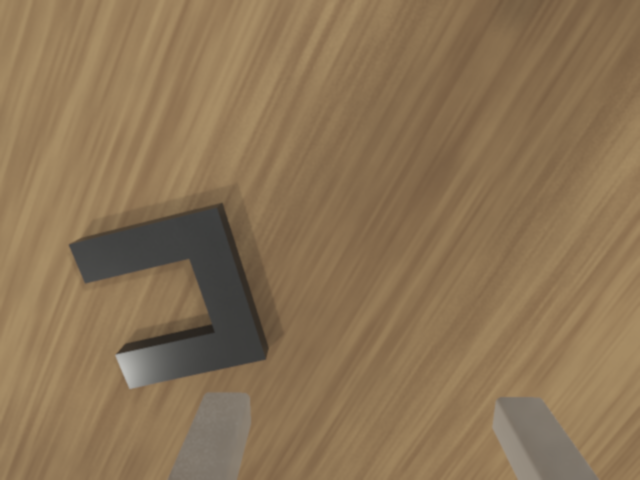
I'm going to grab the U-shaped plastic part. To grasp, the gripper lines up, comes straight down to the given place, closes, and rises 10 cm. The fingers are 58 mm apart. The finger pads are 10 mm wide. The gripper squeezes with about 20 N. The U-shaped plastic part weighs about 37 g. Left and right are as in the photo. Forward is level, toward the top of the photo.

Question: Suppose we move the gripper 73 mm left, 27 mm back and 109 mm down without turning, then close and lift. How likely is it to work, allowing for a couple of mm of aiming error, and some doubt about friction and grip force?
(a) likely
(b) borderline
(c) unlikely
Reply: a

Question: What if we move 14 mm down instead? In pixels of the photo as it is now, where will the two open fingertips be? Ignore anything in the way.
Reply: (259, 376) and (475, 379)

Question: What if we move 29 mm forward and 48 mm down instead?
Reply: (272, 237) and (452, 239)

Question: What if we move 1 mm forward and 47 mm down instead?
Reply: (274, 316) and (446, 318)

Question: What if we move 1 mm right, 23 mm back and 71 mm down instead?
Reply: (285, 345) and (429, 346)

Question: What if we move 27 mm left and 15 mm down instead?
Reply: (160, 372) and (372, 375)

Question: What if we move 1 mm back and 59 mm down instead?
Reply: (278, 307) and (438, 309)

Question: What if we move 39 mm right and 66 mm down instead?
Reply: (382, 298) and (537, 299)
